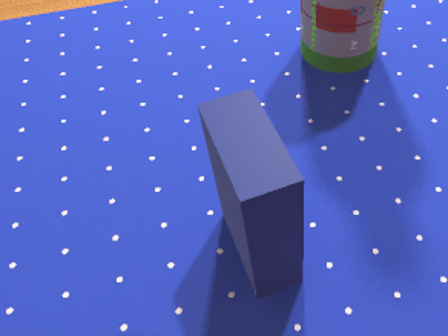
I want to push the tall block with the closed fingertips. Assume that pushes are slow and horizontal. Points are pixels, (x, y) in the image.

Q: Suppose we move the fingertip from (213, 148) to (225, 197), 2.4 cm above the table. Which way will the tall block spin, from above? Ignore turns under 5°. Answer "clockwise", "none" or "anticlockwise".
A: anticlockwise
